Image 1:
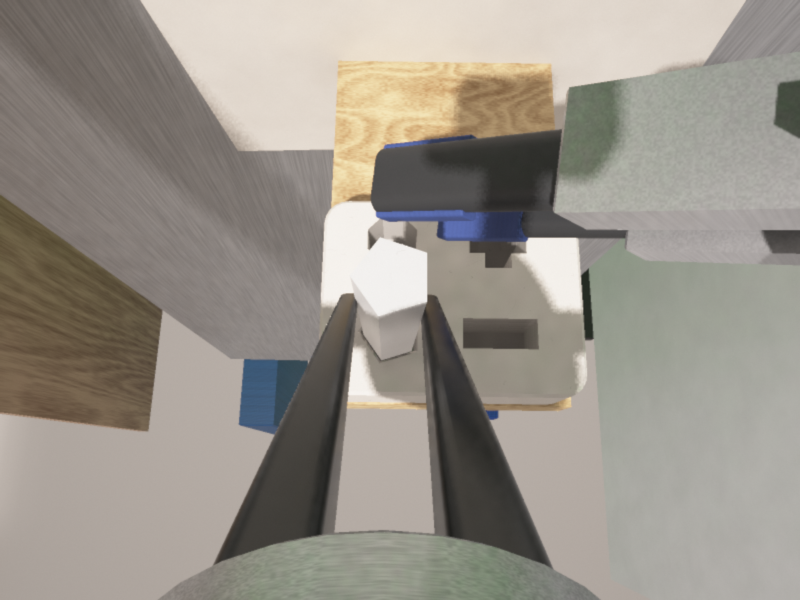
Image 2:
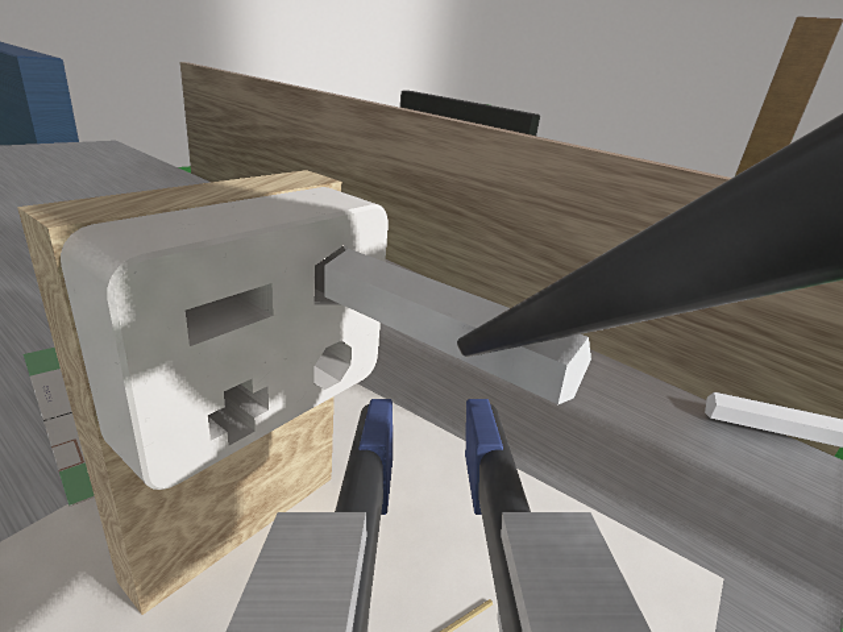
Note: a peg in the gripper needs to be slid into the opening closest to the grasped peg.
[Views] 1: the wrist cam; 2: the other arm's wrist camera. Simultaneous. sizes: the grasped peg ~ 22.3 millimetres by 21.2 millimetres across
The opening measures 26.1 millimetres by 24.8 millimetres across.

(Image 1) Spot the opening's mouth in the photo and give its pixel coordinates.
[390, 332]
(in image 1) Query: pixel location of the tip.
[390, 335]
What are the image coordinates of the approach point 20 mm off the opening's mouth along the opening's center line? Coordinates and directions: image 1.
[390, 322]
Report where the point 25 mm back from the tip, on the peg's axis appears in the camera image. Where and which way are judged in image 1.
[390, 325]
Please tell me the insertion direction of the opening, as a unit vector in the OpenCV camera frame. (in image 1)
[0.00, 0.26, 0.97]
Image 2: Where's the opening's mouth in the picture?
[336, 278]
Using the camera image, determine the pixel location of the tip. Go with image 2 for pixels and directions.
[342, 275]
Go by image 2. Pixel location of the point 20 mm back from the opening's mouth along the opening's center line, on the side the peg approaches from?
[370, 294]
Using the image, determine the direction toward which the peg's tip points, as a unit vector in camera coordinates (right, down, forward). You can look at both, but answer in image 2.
[-0.77, -0.33, 0.55]
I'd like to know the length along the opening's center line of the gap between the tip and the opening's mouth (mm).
3.3
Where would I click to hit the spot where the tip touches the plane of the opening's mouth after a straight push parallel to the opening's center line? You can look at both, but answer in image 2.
[336, 273]
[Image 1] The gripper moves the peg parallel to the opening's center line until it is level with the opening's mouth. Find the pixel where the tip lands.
[390, 336]
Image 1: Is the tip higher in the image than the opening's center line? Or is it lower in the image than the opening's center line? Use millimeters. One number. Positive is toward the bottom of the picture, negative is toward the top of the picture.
2.2
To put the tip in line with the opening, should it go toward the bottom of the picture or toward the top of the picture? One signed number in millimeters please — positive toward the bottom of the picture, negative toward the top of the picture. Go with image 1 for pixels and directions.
-2.2
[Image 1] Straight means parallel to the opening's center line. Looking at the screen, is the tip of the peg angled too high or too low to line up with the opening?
Too high
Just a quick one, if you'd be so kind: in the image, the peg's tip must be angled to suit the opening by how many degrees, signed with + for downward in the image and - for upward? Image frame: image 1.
+3°
